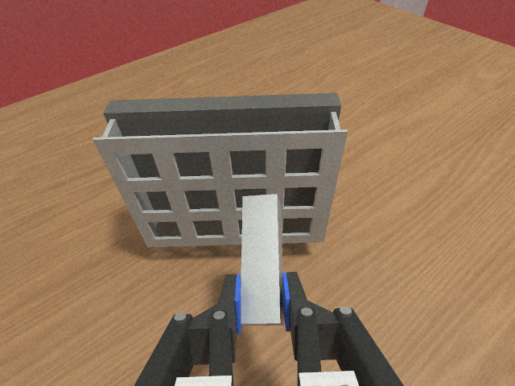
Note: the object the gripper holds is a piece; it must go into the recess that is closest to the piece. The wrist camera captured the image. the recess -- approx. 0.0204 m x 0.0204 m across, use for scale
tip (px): (262, 201)
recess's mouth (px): (248, 164)
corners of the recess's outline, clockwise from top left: (229, 152), (265, 151), (265, 176), (232, 177)
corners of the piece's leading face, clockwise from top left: (242, 195), (277, 193), (281, 206), (249, 208)
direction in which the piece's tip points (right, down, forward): [0.00, -0.92, 0.40]
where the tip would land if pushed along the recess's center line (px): (261, 166)
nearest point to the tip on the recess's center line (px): (248, 198)
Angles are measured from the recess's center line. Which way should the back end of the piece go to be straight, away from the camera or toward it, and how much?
Toward the camera, 18 degrees.
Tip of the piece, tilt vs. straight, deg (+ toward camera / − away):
18°
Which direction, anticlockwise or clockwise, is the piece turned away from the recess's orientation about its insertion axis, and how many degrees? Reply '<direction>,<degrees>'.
anticlockwise,9
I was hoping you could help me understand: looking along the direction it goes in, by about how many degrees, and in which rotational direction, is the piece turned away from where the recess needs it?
9° counterclockwise
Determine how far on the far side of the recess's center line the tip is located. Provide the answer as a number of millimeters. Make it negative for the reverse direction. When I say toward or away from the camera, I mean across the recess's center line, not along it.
2
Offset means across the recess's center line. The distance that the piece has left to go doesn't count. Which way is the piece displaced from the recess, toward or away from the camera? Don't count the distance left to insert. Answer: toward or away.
away
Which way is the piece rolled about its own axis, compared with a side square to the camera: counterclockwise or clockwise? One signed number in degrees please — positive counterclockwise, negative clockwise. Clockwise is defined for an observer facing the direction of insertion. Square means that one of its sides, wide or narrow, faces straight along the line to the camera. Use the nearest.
9
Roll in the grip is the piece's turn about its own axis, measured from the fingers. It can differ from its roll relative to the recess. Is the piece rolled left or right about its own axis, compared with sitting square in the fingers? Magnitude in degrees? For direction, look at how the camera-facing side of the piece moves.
9° left
